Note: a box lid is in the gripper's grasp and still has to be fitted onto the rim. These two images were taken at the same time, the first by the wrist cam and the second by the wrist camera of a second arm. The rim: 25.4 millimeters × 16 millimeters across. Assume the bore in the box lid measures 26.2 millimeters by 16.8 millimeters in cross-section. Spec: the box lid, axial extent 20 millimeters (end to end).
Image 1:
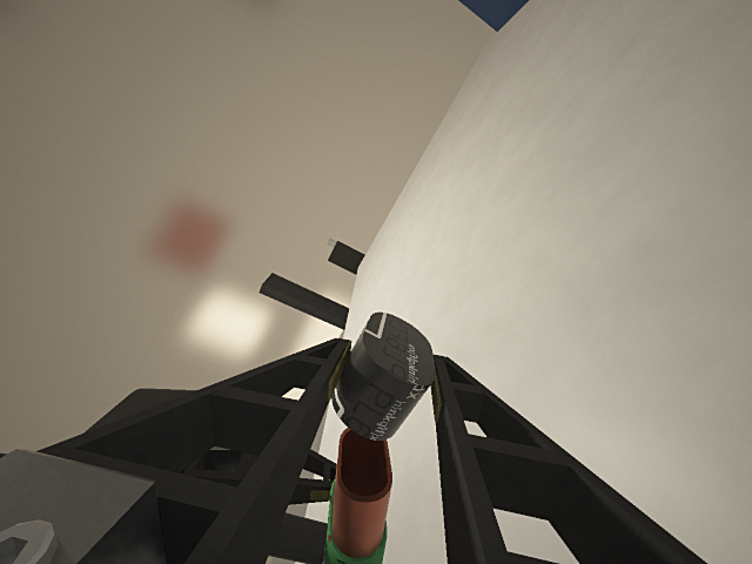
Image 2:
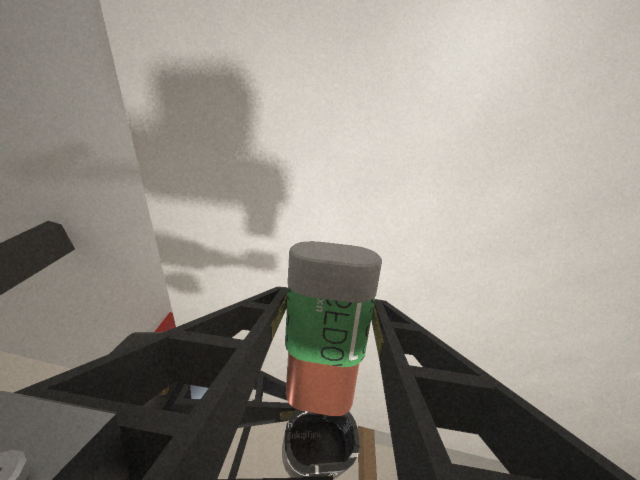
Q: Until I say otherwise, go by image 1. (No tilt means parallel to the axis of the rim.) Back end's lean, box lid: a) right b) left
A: a
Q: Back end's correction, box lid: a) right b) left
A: b
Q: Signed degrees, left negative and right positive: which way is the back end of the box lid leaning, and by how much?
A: +21°
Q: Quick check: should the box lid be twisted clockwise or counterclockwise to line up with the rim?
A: counterclockwise
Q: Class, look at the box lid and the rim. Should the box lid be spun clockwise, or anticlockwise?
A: anticlockwise
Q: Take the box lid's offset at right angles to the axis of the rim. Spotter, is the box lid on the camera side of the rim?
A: No
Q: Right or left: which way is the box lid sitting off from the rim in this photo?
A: left
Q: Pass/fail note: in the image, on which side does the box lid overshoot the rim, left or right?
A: Left
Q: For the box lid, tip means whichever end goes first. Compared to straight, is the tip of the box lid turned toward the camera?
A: No
